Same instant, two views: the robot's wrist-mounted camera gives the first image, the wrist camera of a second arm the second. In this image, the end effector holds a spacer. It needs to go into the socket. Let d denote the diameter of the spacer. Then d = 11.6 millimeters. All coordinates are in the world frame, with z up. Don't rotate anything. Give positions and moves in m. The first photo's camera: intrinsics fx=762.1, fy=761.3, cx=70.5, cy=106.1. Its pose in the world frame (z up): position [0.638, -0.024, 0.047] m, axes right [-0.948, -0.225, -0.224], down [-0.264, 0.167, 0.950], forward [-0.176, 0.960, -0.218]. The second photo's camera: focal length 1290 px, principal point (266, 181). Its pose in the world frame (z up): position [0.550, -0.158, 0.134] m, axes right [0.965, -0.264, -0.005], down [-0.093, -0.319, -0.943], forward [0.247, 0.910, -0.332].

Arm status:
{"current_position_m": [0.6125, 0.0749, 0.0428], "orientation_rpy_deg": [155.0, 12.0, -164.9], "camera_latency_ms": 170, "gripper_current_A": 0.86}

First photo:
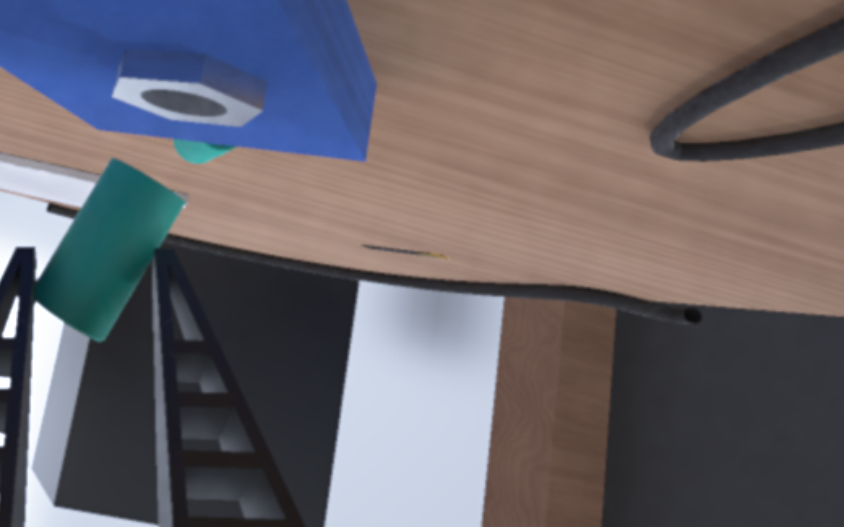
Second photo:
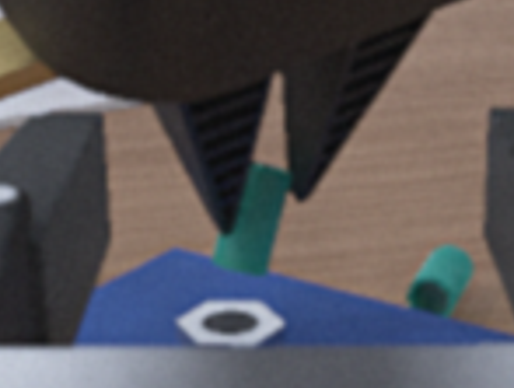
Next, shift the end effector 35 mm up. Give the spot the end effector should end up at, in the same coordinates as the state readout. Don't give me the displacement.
[0.6125, 0.0749, 0.0778]
